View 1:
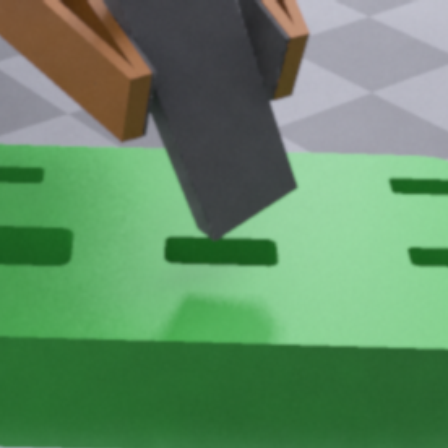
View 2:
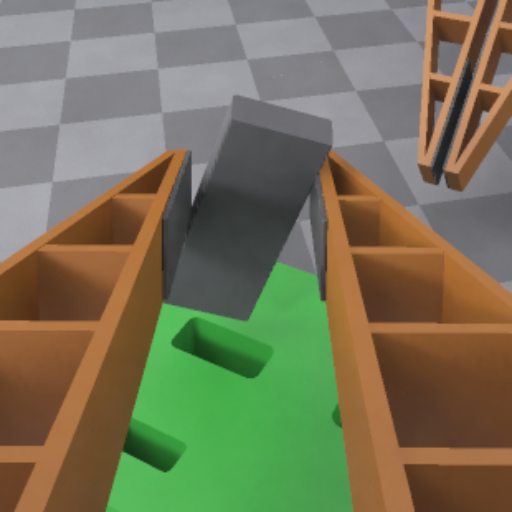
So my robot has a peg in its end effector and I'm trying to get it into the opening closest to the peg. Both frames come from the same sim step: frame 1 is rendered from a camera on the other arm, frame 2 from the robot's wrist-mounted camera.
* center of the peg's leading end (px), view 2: (206, 298)
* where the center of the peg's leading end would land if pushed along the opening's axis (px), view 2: (209, 335)
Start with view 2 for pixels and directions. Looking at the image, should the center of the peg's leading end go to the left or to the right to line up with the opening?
right
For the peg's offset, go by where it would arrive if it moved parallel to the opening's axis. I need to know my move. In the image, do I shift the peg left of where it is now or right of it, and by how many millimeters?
Right of it, 2.5 mm
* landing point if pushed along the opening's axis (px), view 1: (243, 255)
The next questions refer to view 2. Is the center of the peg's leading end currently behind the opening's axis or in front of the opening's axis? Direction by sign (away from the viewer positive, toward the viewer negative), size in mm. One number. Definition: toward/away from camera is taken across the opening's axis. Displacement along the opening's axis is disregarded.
3.5
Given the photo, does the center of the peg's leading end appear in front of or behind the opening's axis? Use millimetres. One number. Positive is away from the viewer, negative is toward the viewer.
3.5
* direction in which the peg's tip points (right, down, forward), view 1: [0.35, 0.69, 0.64]
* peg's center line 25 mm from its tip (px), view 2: (241, 217)
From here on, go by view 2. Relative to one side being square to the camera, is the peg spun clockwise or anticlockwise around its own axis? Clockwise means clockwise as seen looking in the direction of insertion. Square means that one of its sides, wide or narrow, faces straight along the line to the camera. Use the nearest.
anticlockwise
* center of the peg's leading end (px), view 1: (247, 207)
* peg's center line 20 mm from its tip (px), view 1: (212, 111)
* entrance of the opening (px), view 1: (221, 251)
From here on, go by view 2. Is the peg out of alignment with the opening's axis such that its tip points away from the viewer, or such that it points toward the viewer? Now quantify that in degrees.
12 degrees away
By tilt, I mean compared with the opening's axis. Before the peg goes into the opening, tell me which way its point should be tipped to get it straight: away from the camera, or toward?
Toward
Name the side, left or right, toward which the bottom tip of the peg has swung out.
left
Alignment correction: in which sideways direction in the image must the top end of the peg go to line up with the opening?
Left
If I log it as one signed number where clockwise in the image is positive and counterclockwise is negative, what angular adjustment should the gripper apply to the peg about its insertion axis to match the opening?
29°
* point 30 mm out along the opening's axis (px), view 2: (213, 229)
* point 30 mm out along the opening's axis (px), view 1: (232, 99)
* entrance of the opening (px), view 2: (222, 346)
